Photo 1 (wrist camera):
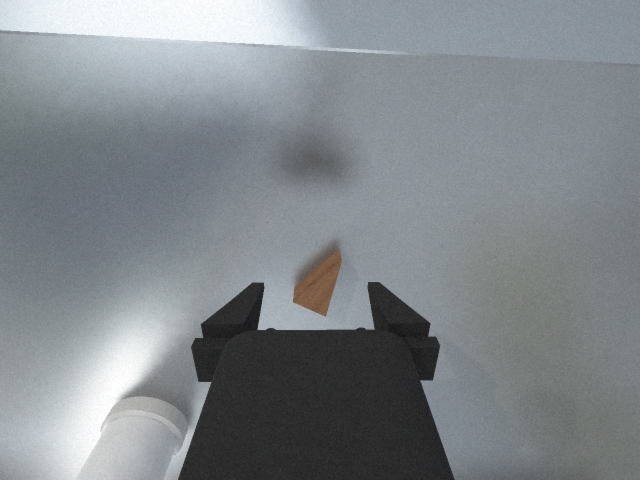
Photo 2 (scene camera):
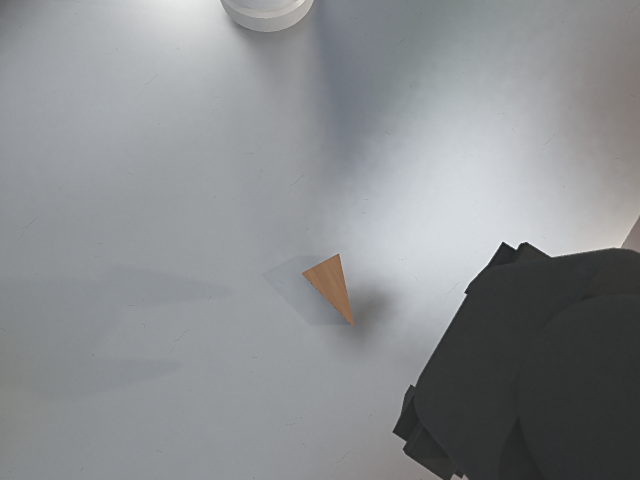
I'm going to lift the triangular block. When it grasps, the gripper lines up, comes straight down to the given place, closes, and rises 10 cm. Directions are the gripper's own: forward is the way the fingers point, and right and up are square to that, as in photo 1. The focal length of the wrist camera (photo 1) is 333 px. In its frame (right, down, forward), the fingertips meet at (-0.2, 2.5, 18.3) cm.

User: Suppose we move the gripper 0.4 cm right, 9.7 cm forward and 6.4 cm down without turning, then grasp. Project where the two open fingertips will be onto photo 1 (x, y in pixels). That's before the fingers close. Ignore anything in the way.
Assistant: (288, 284) and (352, 284)

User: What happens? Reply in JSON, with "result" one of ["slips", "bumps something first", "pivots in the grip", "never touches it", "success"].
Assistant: {"result": "success"}
